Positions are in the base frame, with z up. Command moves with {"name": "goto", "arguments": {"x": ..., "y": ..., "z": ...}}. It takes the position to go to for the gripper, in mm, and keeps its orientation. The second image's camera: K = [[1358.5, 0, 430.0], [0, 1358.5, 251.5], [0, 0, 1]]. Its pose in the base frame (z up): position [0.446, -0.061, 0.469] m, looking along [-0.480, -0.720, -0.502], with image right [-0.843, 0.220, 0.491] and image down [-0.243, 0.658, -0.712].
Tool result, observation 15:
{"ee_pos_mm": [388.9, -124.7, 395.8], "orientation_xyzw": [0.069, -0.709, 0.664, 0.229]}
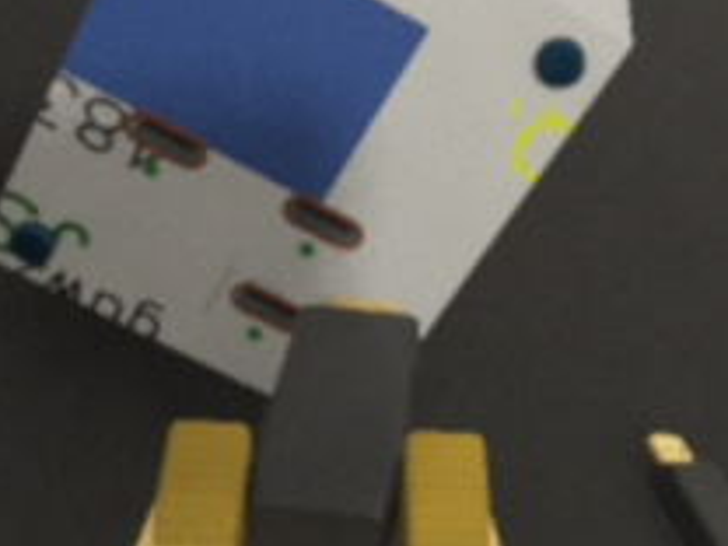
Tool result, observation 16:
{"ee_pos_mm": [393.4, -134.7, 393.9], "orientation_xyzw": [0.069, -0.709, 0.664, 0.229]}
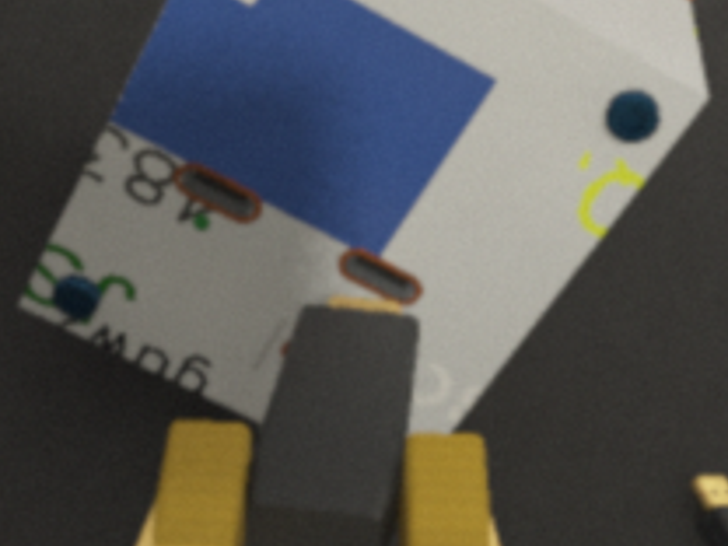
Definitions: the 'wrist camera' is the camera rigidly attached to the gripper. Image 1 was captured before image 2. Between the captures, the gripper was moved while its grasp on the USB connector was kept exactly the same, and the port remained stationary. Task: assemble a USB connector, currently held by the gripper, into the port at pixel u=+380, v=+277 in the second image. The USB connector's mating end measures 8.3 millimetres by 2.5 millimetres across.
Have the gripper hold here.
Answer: {"name": "goto", "arguments": {"x": 393.4, "y": -134.7, "z": 393.9}}
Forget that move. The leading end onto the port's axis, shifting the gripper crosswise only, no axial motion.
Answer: {"name": "goto", "arguments": {"x": 392.5, "y": -134.4, "z": 394.2}}
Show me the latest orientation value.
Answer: [0.069, -0.709, 0.664, 0.229]
